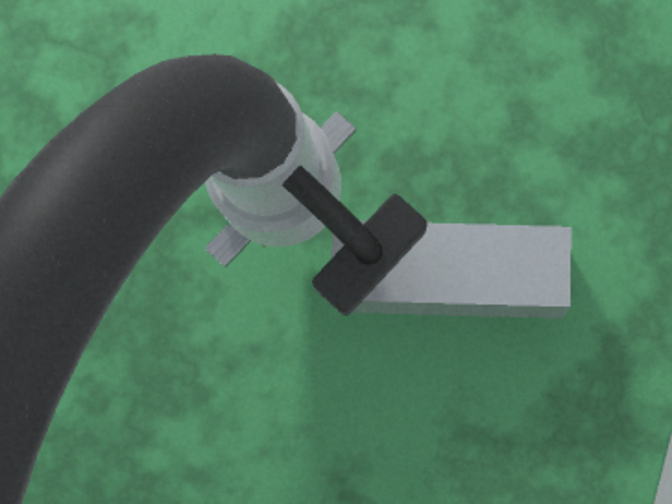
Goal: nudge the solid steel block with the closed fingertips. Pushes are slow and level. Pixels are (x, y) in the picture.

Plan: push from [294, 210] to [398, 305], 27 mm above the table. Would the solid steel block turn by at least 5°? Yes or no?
Yes
